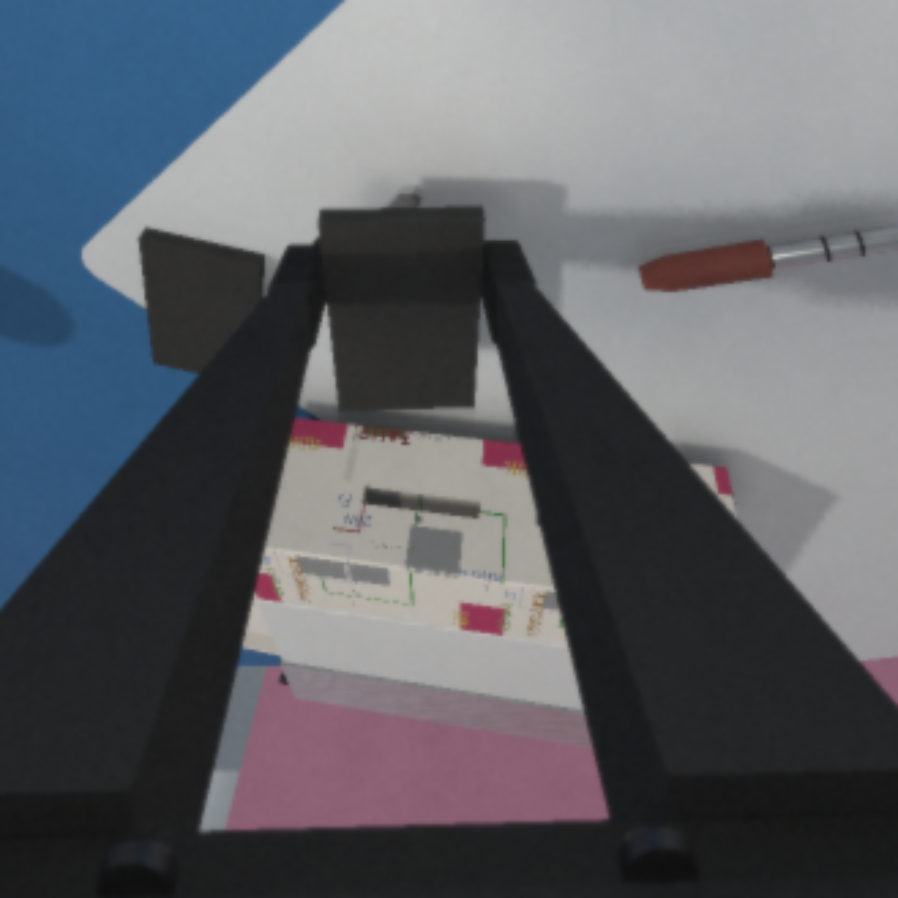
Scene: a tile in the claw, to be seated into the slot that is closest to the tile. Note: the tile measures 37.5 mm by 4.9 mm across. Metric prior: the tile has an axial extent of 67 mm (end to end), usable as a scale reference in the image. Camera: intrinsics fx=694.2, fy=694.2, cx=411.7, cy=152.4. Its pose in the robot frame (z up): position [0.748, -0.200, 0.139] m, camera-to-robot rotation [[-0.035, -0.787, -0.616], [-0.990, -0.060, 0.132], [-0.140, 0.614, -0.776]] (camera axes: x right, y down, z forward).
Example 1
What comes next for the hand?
Tilt the tile's back end 5° towards the camera, pivoting on its tip. Turn it 9° clockwise, as seen from its back end. Move the tile 2.4 mm right and 3.0 mm towards the camera. Then slide it straight in.
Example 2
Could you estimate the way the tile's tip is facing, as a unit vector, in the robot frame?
[-1.00, 0.01, 0.09]
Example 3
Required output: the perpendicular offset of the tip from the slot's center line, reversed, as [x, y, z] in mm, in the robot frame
[0.0, -3.0, 2.5]
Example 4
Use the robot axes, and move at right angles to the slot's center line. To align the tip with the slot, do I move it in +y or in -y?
-y
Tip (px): [406, 402]
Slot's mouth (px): [420, 502]
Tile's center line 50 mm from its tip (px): [403, 268]
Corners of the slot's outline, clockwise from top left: [364, 487], [480, 501], [479, 518], [361, 503]
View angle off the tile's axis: 37°
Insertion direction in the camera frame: [0.03, 0.79, 0.62]
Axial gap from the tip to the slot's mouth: 52.8 mm
